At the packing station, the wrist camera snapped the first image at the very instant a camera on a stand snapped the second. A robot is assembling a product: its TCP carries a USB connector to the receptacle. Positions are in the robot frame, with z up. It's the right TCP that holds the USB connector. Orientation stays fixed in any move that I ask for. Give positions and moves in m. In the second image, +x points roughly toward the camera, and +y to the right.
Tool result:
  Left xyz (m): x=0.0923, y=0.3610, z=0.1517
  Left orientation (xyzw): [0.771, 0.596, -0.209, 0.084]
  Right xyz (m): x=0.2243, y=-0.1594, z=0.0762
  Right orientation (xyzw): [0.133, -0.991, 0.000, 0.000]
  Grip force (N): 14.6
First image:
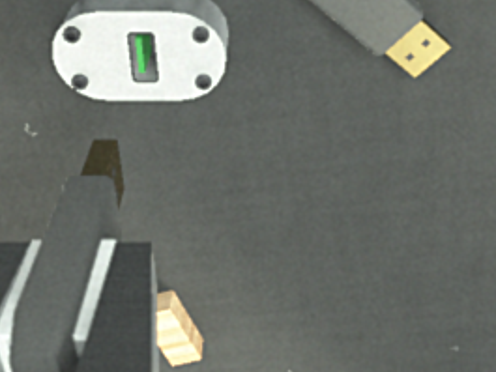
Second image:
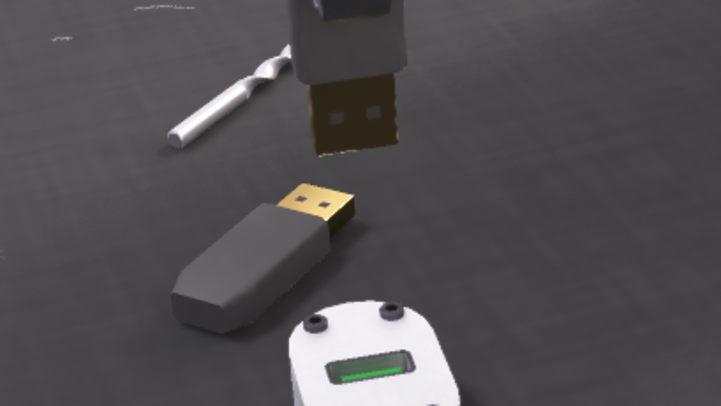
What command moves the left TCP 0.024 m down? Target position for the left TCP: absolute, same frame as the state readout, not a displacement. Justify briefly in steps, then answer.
Now at x=0.0923, y=0.3610, z=0.1517
Move by x=0.0000, y=0.0000, z=-0.0240
x: 0.0923 + 0.0000 = 0.0923
y: 0.3610 + 0.0000 = 0.3610
z: 0.1517 - 0.0240 = 0.1277
So: x=0.0923, y=0.3610, z=0.1277
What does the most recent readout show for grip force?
14.6 N
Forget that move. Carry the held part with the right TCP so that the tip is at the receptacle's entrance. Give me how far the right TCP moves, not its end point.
x=0.0000, y=-0.0001, z=-0.0395
